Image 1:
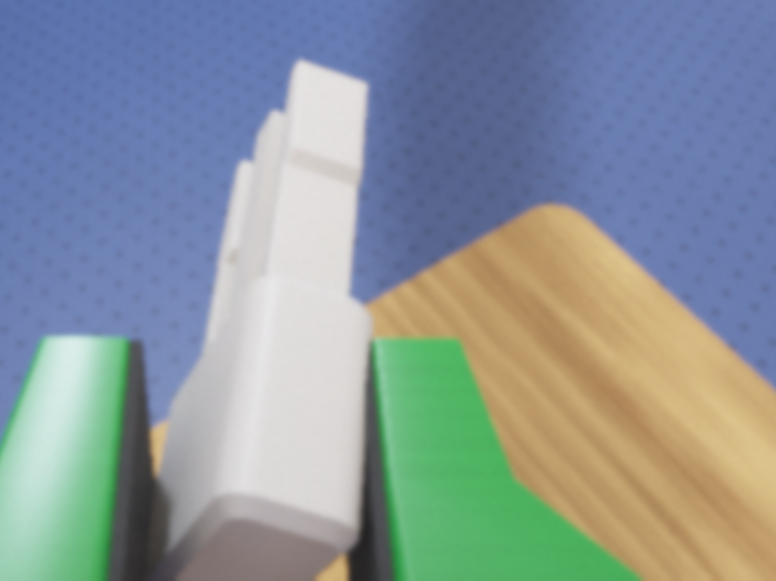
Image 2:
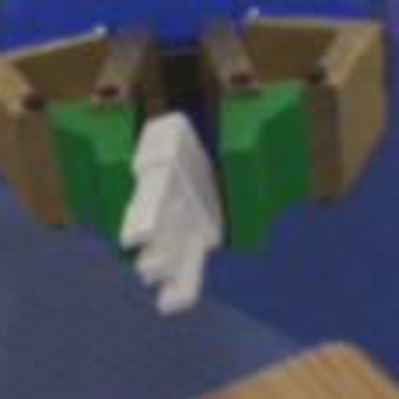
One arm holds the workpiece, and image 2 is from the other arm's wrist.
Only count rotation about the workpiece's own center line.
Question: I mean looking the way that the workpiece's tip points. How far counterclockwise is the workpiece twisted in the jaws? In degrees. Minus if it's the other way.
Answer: -18.9
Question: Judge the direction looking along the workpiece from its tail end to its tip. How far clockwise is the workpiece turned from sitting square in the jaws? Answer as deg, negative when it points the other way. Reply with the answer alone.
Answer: 18.9
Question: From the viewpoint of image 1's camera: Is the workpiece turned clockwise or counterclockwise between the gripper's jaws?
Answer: clockwise
